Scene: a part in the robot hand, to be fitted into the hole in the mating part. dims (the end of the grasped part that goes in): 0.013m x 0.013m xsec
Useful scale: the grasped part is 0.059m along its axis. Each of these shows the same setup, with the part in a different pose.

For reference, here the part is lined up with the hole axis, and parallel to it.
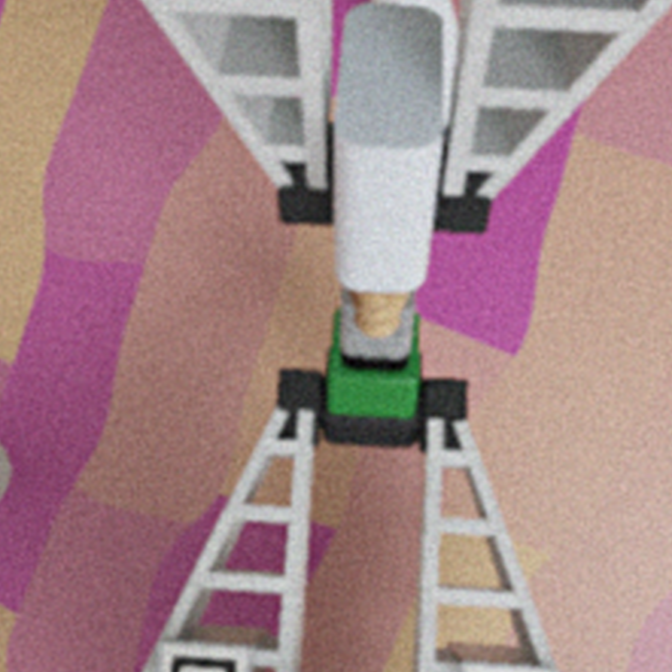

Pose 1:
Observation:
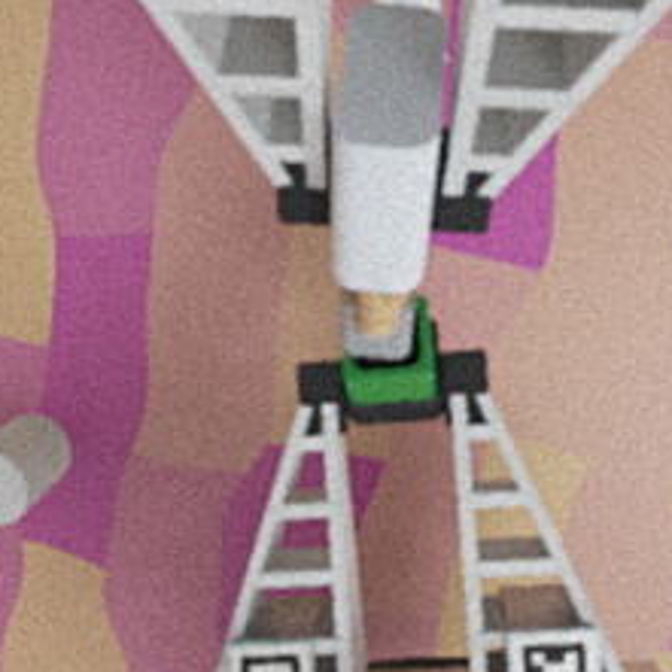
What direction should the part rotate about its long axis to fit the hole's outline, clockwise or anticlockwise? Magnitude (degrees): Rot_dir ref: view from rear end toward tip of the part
7° anticlockwise

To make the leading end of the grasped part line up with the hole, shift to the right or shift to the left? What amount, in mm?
1.4 mm right

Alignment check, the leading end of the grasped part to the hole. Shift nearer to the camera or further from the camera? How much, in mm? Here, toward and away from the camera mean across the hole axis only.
0.8 mm nearer

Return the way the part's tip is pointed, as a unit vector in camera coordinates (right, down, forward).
[-0.01, 0.55, 0.83]

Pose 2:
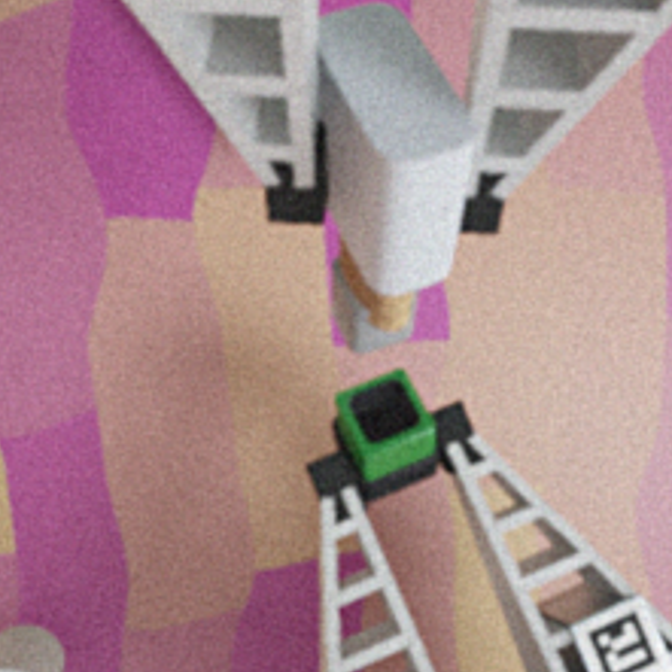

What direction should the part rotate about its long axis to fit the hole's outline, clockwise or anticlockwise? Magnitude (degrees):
1° anticlockwise

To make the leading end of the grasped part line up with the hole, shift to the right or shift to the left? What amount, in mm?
1.7 mm right

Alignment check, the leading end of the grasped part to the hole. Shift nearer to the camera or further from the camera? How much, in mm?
4.5 mm nearer

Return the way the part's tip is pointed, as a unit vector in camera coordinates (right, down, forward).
[-0.02, 0.51, 0.86]
